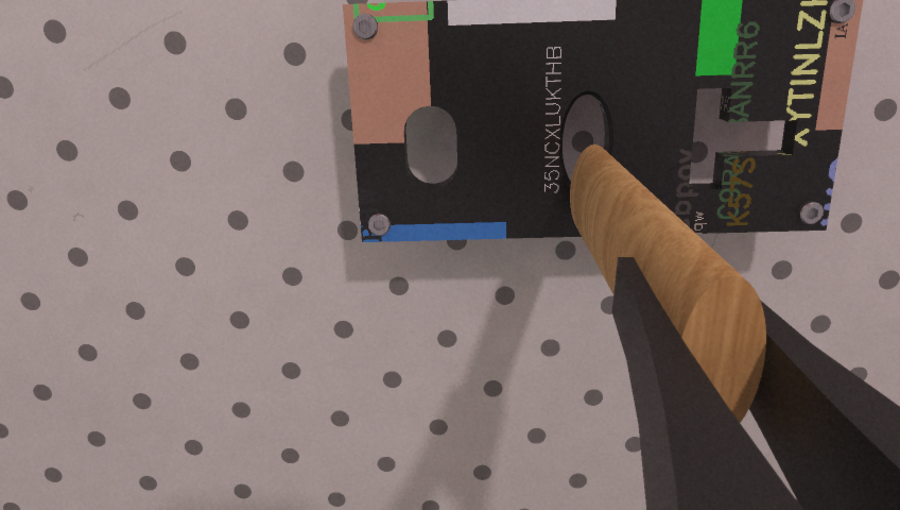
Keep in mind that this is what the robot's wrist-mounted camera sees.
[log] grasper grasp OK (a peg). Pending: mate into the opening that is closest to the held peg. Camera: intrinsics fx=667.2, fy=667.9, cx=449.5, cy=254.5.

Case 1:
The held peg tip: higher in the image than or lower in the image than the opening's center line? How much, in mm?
10.7 mm lower
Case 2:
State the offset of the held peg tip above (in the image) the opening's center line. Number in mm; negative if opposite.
-10.7
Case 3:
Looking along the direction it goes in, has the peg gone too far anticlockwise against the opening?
No
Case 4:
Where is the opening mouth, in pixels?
(586, 143)
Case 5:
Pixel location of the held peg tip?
(591, 191)
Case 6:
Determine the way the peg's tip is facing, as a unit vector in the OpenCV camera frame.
[0.02, -0.33, 0.94]
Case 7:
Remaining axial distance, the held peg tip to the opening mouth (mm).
Unclear when looking along the axis: probably 0 to 15 mm. A side view would help.
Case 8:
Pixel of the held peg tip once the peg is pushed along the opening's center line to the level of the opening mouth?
(585, 183)
